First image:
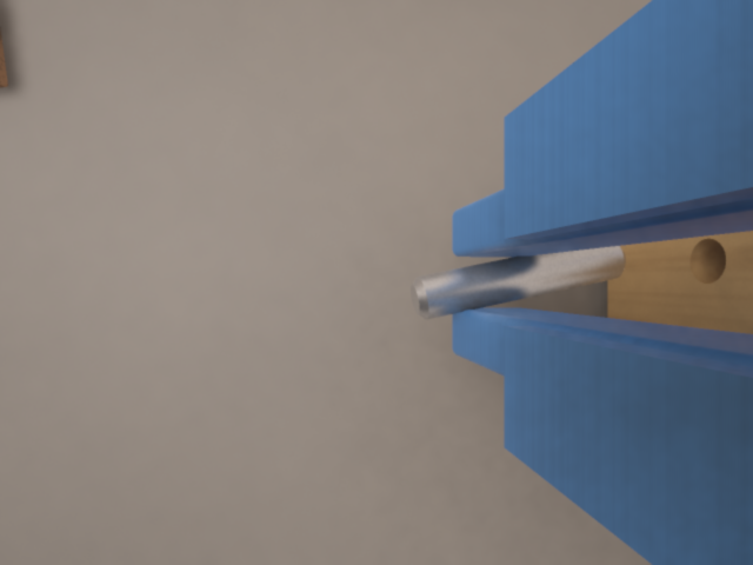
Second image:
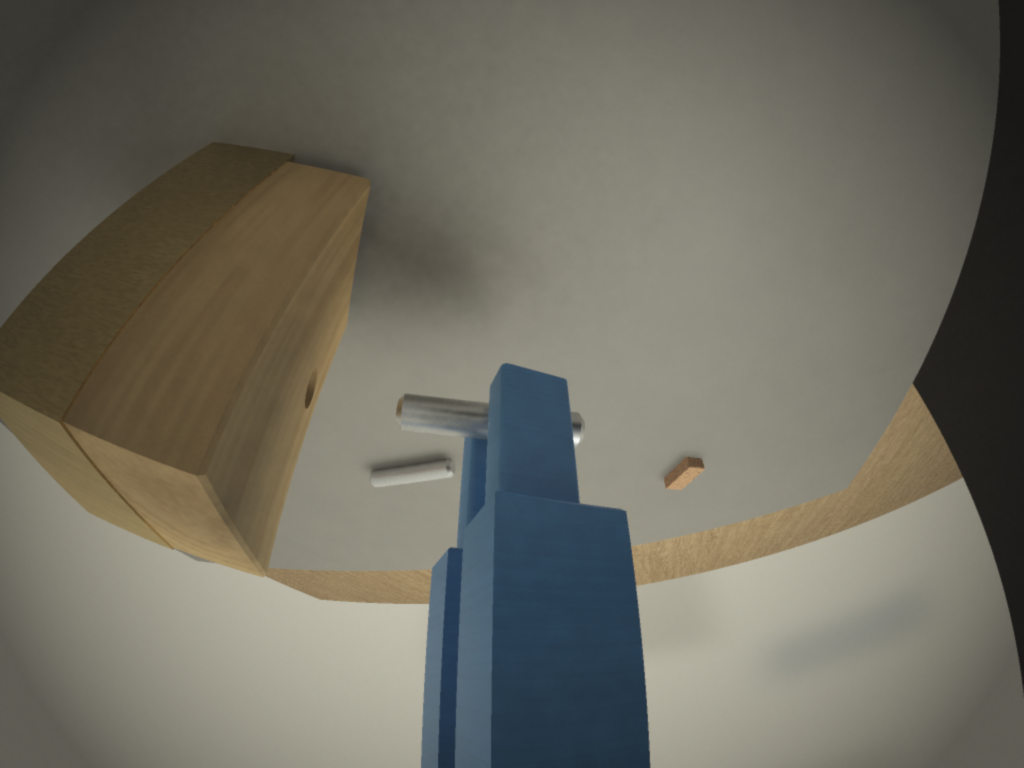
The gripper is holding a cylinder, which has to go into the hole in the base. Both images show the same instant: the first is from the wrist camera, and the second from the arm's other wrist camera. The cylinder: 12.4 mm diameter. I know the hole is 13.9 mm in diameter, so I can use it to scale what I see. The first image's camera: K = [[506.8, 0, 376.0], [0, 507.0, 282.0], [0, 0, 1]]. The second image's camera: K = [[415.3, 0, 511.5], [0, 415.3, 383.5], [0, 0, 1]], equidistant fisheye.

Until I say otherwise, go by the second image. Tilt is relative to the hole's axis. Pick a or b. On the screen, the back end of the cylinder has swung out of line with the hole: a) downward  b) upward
b
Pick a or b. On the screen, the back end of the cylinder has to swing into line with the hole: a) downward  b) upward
a
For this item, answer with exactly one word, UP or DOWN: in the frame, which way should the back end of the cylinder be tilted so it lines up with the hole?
DOWN
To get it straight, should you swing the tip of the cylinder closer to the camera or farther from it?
closer
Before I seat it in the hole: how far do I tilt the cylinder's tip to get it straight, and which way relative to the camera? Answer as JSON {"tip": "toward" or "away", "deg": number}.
{"tip": "toward", "deg": 9}
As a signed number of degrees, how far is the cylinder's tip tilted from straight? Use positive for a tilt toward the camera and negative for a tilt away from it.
-9°
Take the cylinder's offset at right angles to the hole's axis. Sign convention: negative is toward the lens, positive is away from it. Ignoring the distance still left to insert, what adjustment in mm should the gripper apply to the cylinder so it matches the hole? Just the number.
-1.0
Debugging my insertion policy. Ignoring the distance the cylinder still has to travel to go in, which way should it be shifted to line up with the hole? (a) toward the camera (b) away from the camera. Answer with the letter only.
a
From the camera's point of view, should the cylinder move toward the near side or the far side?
Toward the near side.
